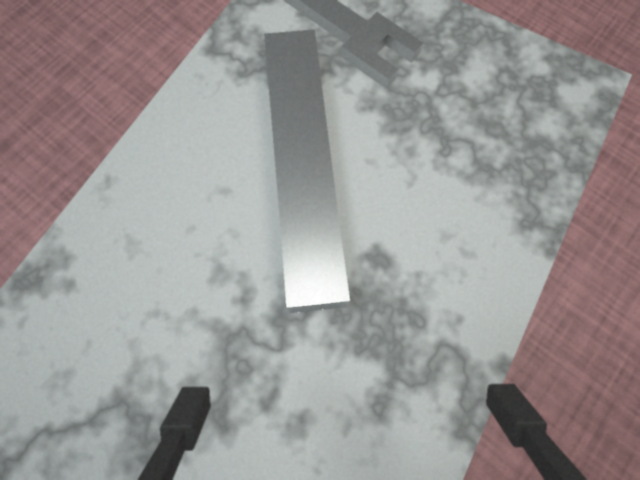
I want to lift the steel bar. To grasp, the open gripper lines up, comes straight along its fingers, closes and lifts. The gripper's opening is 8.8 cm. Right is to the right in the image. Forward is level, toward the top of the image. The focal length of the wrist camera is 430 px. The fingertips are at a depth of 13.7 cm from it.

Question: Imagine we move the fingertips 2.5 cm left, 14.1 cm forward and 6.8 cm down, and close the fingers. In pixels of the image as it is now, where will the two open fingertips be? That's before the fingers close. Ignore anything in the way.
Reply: (214, 126) and (369, 125)

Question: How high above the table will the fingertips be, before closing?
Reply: 2.9 cm

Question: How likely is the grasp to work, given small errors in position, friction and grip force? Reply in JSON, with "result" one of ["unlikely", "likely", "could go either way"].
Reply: {"result": "unlikely"}

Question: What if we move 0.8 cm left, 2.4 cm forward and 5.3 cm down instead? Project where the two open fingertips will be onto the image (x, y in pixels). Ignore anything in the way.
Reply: (223, 335) and (417, 333)

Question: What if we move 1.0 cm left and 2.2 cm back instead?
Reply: (172, 473) and (462, 470)
